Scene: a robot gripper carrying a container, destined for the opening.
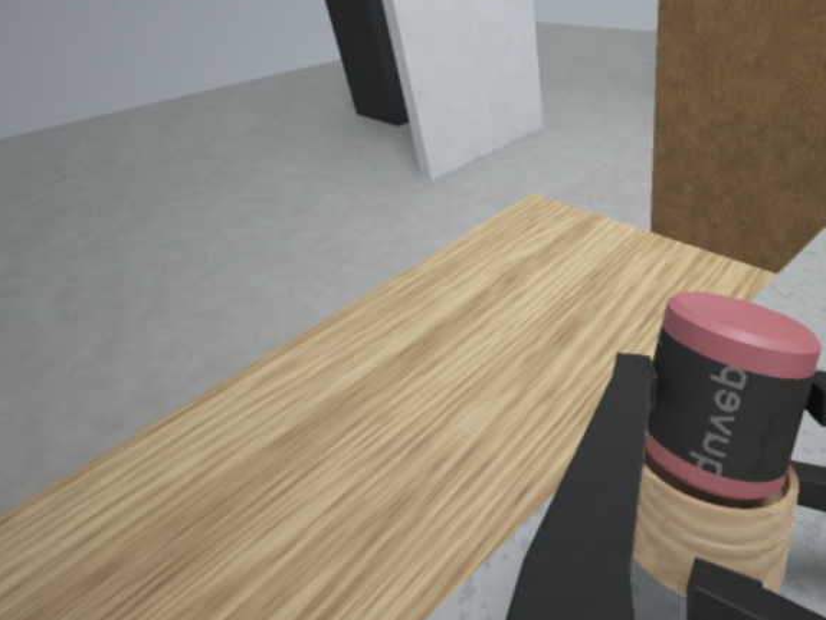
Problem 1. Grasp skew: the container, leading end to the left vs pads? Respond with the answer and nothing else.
Yes

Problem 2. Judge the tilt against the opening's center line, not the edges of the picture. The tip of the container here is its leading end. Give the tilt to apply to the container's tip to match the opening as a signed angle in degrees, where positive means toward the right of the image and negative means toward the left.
+6°

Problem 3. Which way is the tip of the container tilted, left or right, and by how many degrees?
Left, 6 degrees

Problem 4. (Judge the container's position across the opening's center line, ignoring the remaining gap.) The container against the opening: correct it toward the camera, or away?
away

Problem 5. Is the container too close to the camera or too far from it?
Too close

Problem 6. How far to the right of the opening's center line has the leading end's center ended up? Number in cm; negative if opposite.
-0.14
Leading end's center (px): (706, 453)
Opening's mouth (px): (710, 456)
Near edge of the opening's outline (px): (704, 501)
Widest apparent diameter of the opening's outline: 160 px
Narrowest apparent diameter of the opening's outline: 79 px
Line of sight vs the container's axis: 63 deg
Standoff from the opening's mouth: 0.21 cm
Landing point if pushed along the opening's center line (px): (705, 459)
